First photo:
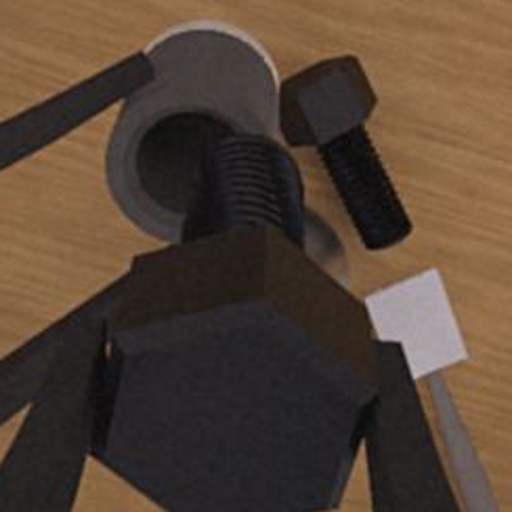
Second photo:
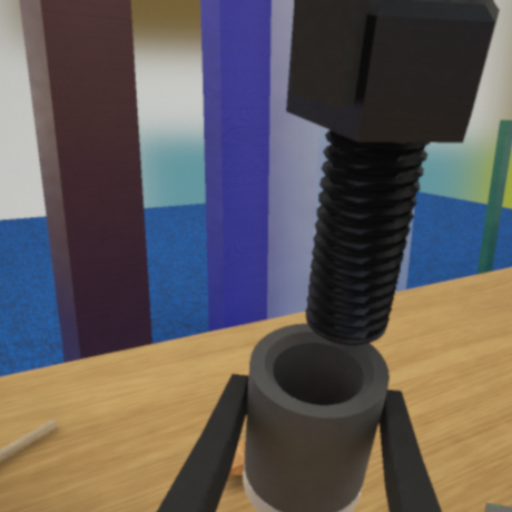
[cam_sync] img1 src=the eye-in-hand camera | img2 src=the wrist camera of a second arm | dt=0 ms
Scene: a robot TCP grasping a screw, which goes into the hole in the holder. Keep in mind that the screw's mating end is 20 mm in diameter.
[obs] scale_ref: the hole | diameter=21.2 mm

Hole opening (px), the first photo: [191, 169]
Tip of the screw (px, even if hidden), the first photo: [247, 183]
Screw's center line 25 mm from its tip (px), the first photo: [242, 253]
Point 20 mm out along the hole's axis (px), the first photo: [181, 220]
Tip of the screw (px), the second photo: [345, 320]
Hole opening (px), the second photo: [319, 365]
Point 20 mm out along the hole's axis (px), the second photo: [330, 293]
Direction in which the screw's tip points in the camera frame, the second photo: [-0.07, 0.82, 0.57]
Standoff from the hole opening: 6.8 mm
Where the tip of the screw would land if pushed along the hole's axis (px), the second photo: [341, 343]
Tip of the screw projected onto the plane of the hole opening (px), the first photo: [248, 167]
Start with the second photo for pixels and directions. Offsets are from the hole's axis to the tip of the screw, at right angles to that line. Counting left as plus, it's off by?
-4.3 mm
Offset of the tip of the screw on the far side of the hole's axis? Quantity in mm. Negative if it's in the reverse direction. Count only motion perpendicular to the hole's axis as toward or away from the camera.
9.6
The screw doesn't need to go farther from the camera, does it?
No, it doesn't.
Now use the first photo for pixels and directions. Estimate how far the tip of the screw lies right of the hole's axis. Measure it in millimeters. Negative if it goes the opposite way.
10.3
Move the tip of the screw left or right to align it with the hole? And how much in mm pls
10.3 mm left
